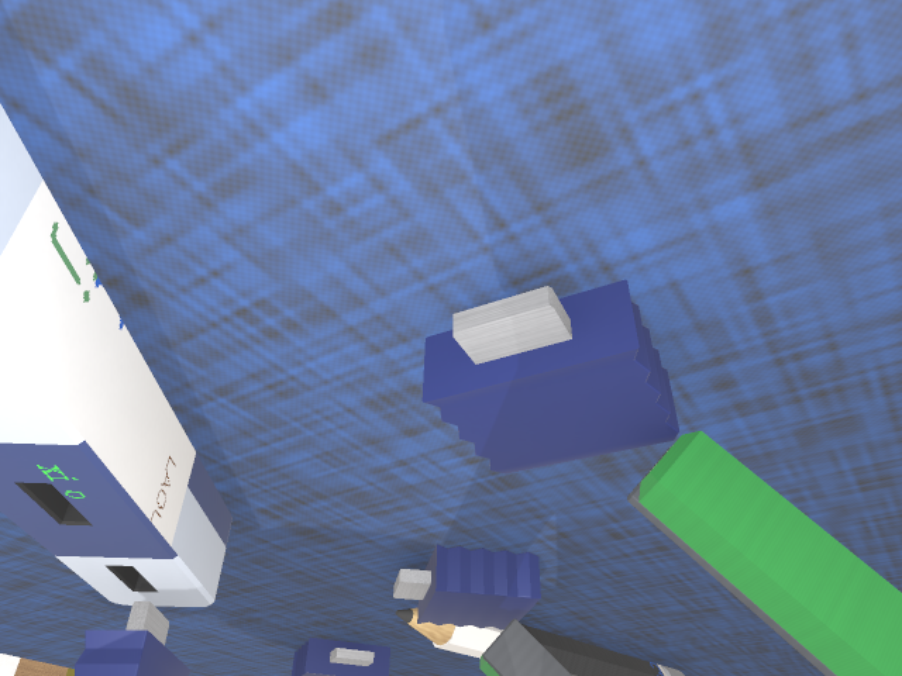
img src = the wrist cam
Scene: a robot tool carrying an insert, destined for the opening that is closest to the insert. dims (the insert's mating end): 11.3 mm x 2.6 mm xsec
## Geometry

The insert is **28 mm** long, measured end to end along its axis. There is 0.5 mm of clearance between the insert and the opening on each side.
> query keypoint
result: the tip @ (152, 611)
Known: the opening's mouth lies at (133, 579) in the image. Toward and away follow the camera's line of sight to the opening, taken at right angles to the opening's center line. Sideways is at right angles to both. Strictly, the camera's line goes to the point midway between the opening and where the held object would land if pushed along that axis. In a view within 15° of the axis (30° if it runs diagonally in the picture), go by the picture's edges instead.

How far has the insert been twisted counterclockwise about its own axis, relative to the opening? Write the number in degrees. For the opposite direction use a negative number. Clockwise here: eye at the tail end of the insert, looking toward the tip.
0

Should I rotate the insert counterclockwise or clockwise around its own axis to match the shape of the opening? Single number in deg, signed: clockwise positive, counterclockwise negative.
0

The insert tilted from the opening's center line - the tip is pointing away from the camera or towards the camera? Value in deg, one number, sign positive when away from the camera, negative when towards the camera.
2

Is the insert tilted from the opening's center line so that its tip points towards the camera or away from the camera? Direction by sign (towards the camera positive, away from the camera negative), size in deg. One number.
-2

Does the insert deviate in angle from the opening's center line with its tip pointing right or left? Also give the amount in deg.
1 degree left

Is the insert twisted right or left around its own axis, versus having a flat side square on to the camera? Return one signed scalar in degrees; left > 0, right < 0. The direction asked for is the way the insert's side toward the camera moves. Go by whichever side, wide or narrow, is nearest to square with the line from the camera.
21

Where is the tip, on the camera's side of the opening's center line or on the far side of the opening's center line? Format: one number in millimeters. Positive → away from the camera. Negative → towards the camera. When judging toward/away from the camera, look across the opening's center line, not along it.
8

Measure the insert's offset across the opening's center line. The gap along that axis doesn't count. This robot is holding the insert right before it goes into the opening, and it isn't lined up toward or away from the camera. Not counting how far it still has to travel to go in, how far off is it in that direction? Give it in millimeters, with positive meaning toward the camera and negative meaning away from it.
-8 mm

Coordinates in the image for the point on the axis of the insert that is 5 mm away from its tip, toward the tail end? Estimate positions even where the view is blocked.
(144, 643)

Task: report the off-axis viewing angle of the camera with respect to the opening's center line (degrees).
74

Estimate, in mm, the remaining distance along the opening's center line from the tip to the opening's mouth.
2 mm

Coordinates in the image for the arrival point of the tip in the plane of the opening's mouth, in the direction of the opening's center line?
(156, 597)
